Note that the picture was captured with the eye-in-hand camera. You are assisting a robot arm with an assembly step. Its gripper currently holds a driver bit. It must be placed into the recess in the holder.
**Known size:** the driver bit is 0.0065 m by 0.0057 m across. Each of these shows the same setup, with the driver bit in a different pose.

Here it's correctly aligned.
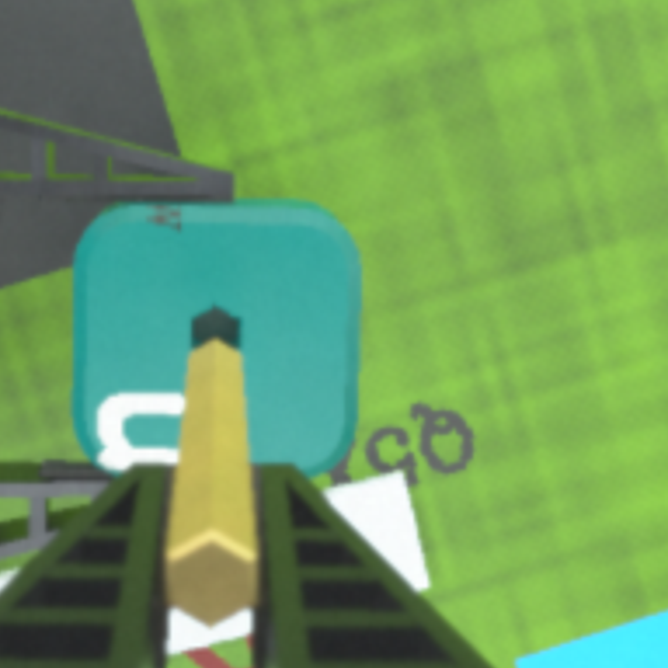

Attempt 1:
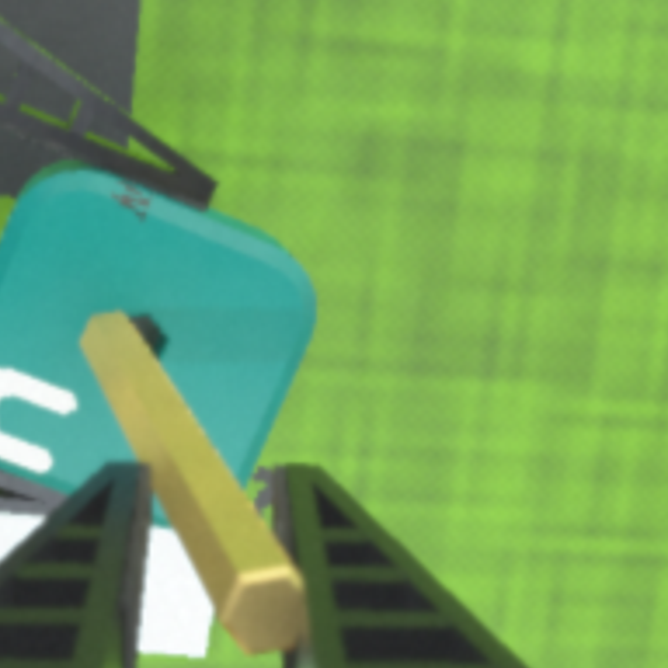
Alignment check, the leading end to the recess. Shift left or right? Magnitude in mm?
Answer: 2.9 mm right

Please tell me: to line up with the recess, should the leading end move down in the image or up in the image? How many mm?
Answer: 1.1 mm down

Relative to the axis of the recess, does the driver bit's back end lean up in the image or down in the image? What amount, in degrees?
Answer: 3° down
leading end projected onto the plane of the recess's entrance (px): (108, 335)

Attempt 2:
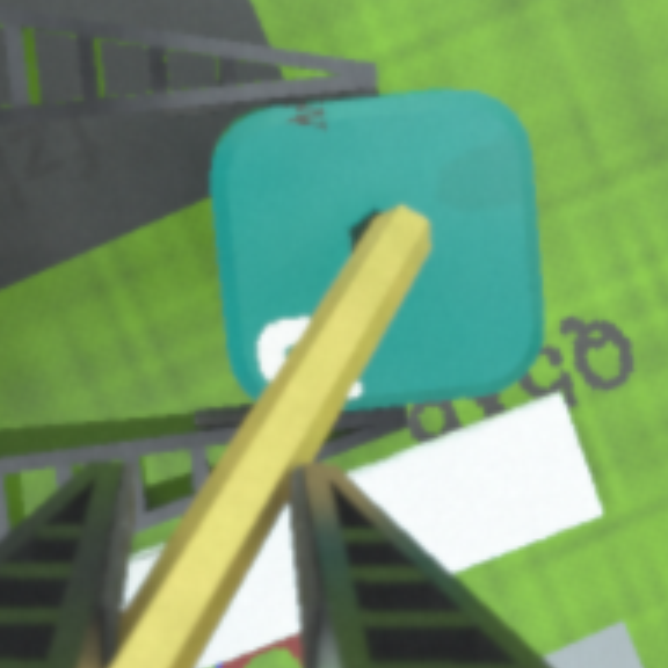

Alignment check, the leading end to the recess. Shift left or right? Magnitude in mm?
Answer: 1.8 mm left

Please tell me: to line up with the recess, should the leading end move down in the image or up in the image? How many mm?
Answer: 2.1 mm down

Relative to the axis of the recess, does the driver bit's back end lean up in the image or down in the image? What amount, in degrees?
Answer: 22° down
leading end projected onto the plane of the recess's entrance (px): (394, 222)

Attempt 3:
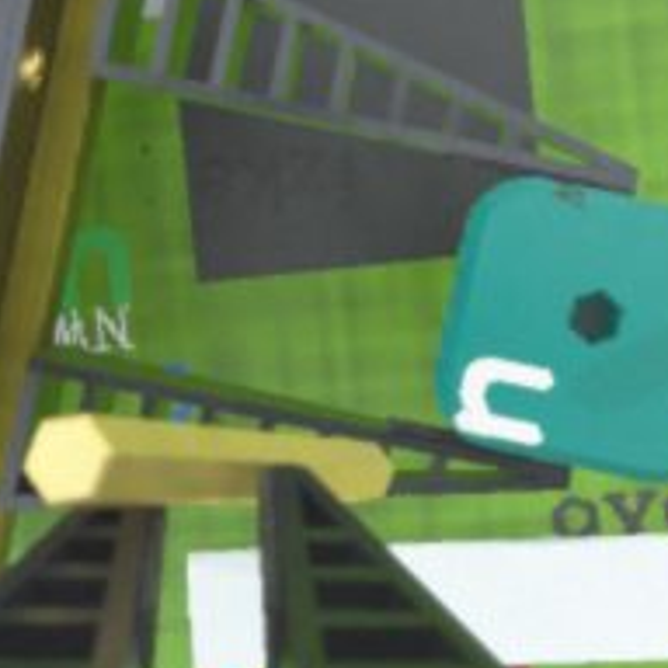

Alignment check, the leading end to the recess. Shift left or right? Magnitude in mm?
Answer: 27.3 mm right

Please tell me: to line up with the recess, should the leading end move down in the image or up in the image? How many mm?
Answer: 14.9 mm up

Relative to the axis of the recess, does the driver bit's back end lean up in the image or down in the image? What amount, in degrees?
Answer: 10° up
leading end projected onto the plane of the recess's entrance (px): (374, 435)

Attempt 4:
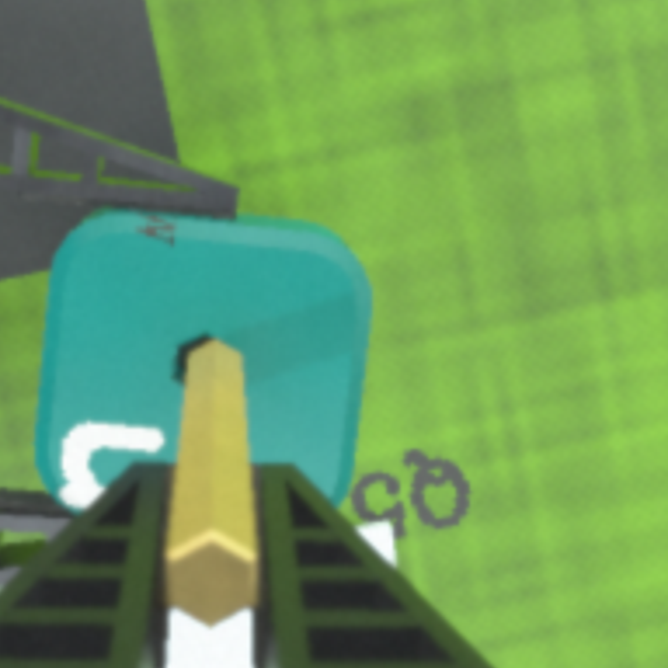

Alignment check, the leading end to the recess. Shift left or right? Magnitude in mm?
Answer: 1.3 mm left

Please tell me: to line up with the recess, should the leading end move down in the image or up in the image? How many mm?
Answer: 0.1 mm up

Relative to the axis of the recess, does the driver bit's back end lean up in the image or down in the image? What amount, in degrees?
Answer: 0°
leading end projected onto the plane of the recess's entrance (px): (215, 366)

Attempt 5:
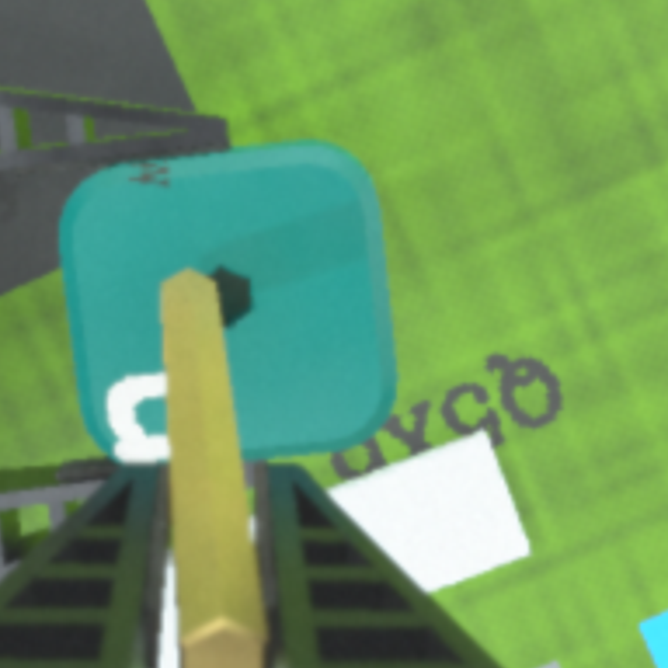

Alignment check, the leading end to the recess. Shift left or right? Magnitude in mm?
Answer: 3.6 mm right

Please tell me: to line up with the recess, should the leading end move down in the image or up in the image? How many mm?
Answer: 0.8 mm down

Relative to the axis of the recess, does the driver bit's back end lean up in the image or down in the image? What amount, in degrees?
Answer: 11° down
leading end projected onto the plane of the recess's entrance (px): (191, 291)

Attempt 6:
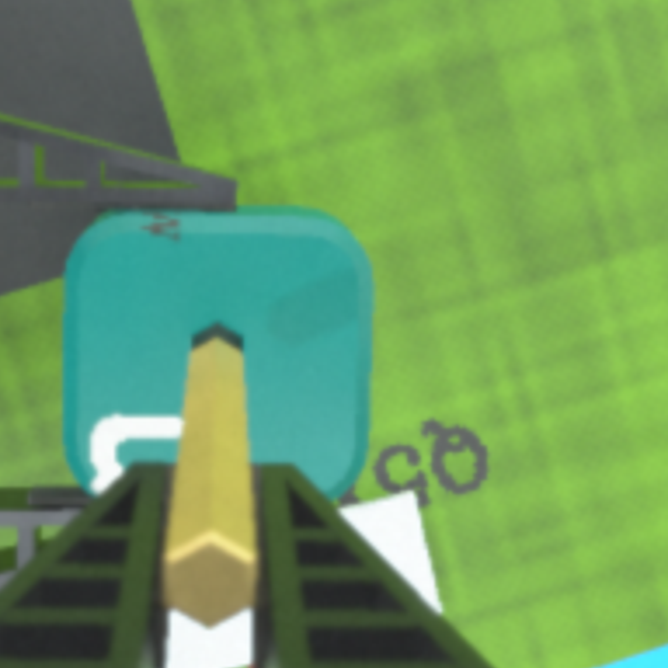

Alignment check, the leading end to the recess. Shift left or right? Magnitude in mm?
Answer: 0.1 mm right

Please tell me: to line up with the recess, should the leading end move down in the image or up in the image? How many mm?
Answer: 0.0 mm

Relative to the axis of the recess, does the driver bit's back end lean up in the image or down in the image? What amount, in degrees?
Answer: 0°
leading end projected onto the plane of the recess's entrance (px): (216, 352)

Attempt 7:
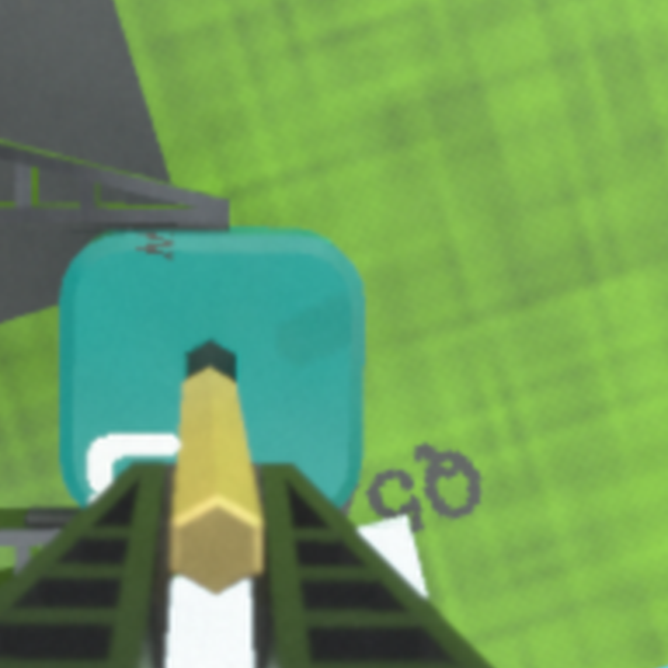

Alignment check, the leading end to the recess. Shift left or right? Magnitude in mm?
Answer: 0.2 mm right

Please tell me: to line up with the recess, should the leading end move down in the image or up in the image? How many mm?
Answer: 1.3 mm up

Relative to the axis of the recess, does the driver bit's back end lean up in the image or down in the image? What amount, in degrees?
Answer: 2° up
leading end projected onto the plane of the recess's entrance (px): (209, 380)
